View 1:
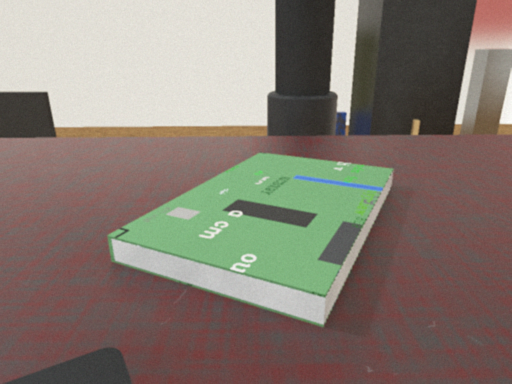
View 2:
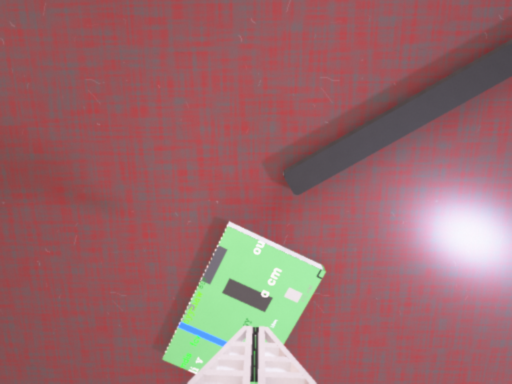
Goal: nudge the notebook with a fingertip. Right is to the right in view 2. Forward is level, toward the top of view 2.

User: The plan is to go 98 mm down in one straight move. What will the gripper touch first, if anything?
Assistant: The notebook
